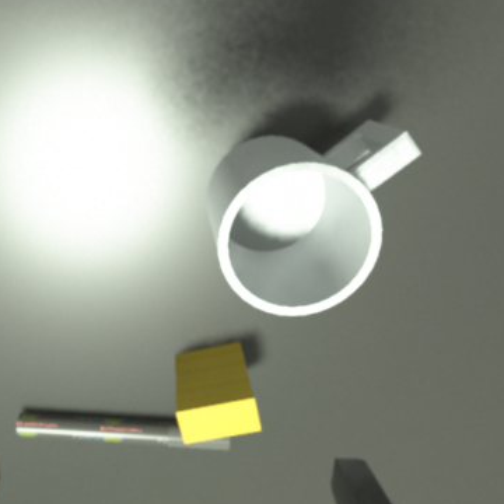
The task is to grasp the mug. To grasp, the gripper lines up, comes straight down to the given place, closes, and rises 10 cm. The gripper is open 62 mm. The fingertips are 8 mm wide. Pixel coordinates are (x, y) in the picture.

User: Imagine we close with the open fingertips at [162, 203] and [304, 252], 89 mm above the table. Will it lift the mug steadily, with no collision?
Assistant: No.
